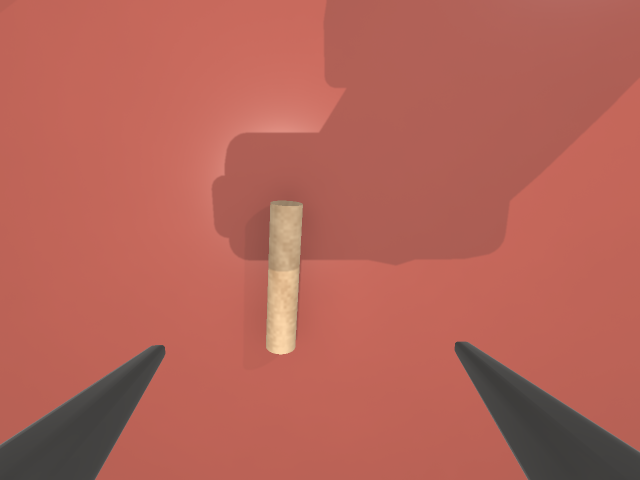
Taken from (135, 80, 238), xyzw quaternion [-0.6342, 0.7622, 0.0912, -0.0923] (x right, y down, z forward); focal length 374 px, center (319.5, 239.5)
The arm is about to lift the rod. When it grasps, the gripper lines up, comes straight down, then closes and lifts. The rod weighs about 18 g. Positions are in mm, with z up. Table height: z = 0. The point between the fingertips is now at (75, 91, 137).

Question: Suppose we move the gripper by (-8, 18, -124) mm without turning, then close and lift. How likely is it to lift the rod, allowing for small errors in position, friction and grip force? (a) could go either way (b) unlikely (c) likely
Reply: a

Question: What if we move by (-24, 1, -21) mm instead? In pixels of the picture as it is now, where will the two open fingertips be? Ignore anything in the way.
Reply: (203, 376) and (437, 373)

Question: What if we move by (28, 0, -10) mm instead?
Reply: (151, 254) and (435, 252)

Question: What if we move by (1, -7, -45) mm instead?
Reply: (221, 286) and (431, 284)

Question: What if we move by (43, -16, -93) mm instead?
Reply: (239, 173) and (410, 173)

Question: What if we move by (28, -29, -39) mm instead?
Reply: (257, 218) and (485, 217)

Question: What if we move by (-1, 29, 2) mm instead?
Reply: (70, 374) and (363, 370)

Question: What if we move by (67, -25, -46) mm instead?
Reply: (224, 116) and (458, 116)
